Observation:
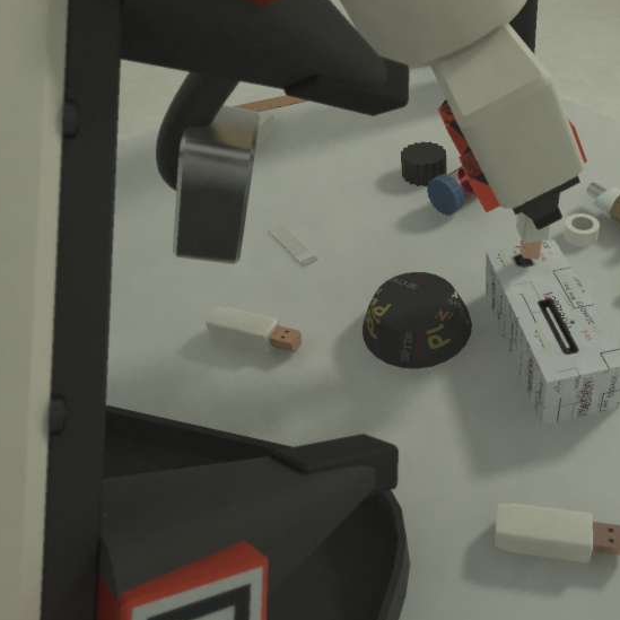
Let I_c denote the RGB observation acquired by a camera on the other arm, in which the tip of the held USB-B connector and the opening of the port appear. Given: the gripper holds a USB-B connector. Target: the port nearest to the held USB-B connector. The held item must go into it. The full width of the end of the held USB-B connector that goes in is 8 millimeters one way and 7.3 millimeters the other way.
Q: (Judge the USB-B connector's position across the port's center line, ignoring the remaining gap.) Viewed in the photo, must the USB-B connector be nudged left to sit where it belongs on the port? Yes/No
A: Yes
